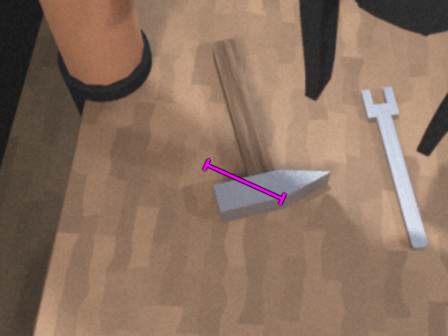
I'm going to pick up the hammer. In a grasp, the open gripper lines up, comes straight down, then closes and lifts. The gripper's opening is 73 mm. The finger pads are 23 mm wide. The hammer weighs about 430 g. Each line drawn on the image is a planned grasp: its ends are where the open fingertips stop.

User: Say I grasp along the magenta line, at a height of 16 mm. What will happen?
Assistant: A finger hits the hammer on the way in.
